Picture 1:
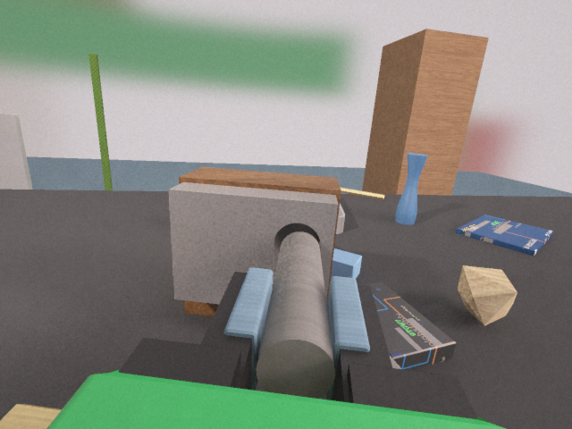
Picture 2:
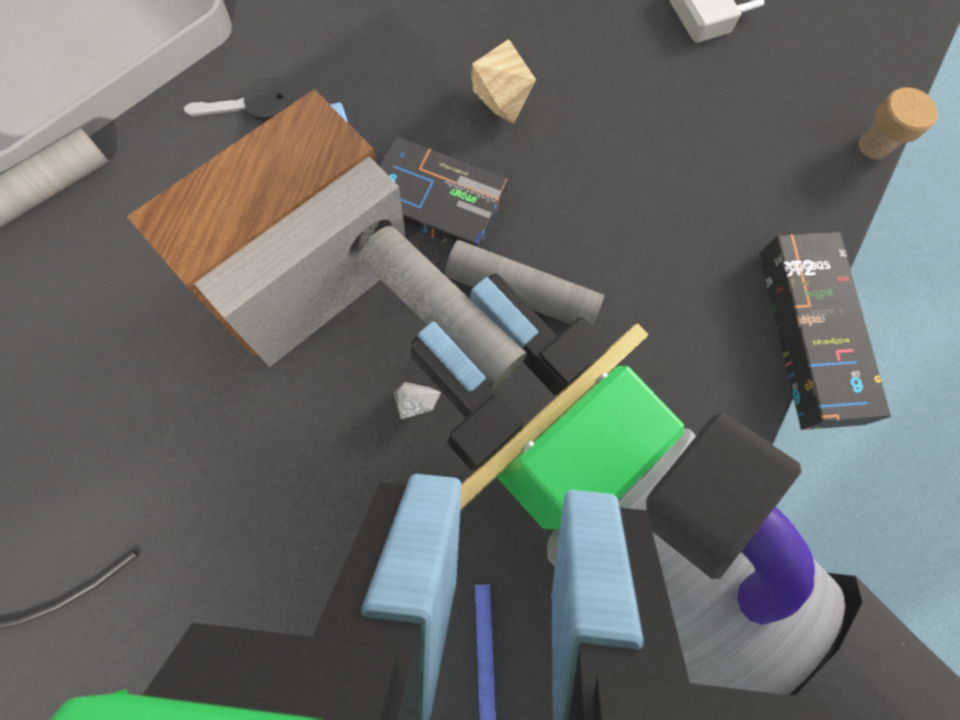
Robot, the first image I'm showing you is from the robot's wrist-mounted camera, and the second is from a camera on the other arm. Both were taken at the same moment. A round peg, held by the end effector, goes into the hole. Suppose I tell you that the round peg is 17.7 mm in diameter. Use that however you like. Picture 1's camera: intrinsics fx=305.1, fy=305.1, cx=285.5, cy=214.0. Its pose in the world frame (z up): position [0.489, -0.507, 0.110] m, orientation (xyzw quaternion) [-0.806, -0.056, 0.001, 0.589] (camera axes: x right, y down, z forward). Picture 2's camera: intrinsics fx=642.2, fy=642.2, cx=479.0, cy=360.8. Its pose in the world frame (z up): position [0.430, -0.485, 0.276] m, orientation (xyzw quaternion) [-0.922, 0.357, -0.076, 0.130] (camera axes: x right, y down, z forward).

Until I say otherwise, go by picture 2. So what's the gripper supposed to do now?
Tilt the round peg's rear end 2.2 deg left, pivoting on its tip. Move the round peg 0.0016 m toward the camera. Then push it straight in.
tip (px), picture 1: x=299, y=250
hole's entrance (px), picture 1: x=296, y=245
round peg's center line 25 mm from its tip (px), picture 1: x=298, y=277
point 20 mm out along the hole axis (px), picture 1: x=293, y=265
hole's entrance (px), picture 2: x=370, y=241
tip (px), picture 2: x=378, y=244
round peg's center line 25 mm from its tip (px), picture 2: x=423, y=288
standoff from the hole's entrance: 0.0026 m
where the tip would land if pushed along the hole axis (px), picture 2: x=374, y=240
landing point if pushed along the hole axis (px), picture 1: x=300, y=248

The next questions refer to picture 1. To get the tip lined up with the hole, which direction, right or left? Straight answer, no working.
left
